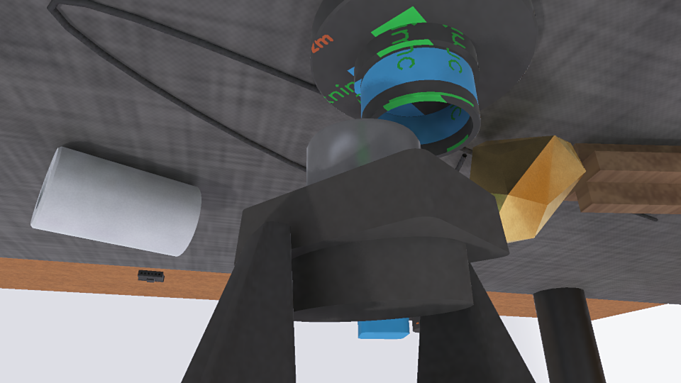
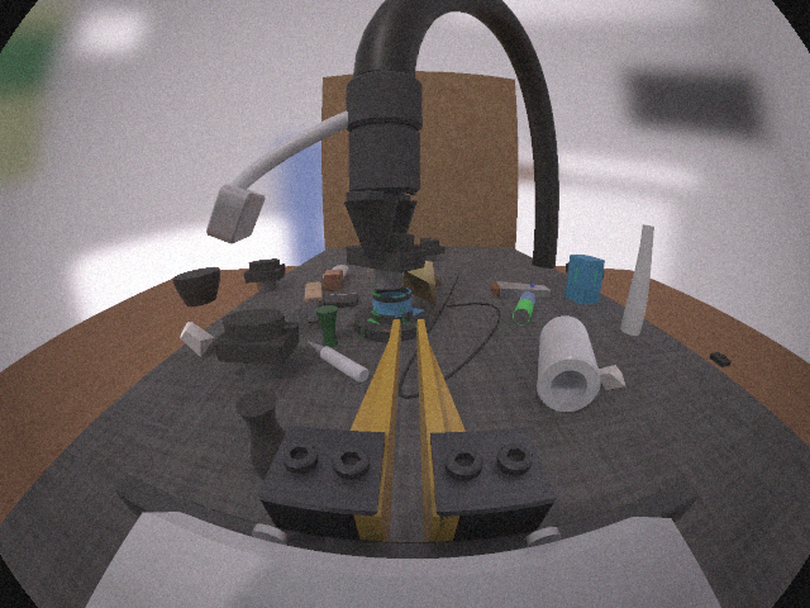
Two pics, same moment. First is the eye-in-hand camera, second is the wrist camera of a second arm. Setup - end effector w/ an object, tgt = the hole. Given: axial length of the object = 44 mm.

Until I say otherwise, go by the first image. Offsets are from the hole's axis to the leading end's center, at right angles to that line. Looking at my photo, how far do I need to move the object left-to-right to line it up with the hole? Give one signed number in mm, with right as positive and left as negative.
+16.7 mm

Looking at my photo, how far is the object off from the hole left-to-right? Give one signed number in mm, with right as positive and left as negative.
-16.7 mm

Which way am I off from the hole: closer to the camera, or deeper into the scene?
Closer to the camera.

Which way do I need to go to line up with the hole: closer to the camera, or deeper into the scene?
Deeper into the scene.

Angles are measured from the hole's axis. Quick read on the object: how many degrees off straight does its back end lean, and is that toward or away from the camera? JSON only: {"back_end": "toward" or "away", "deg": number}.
{"back_end": "away", "deg": 4}
